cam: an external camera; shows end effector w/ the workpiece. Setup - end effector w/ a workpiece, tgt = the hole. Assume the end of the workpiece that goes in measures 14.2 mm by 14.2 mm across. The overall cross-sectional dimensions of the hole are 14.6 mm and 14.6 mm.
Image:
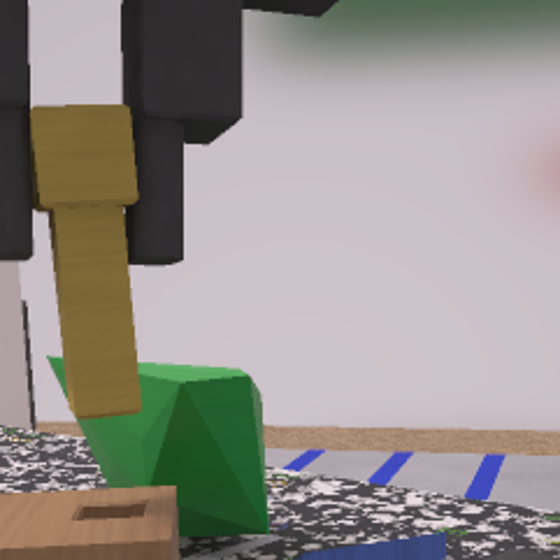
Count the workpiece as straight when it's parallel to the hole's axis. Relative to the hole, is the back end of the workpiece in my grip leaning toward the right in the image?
No
